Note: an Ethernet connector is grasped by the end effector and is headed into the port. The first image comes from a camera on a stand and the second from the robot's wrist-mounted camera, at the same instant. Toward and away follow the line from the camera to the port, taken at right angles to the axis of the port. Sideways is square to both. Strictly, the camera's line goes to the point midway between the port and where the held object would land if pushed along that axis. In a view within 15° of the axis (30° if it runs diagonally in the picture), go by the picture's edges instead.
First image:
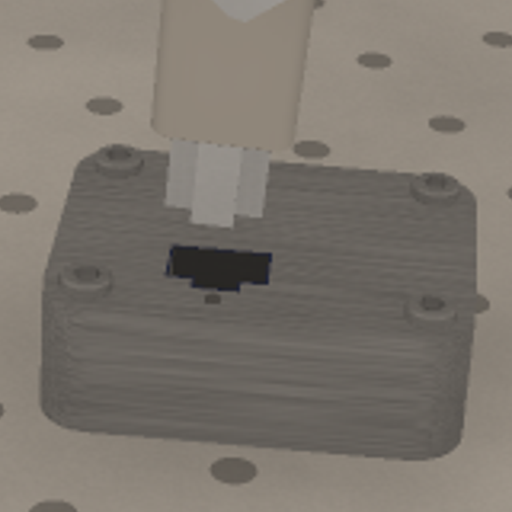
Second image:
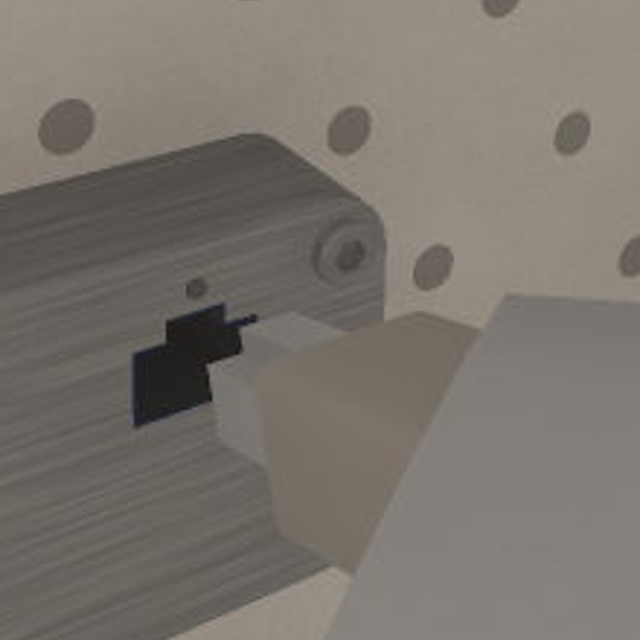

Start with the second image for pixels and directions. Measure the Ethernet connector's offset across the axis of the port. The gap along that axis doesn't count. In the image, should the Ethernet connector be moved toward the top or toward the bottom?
Bottom

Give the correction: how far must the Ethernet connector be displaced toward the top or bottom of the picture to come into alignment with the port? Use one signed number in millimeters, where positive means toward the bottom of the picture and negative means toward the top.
+3.8 mm

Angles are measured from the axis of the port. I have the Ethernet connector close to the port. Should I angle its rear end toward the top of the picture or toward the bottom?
Bottom

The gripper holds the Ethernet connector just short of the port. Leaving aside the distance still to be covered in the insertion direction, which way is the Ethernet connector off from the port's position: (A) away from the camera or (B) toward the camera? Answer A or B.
B

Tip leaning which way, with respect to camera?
Away from the camera.

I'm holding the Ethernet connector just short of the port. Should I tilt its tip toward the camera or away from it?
Toward the camera.

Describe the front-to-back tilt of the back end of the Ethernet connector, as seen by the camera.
Leaning toward the camera
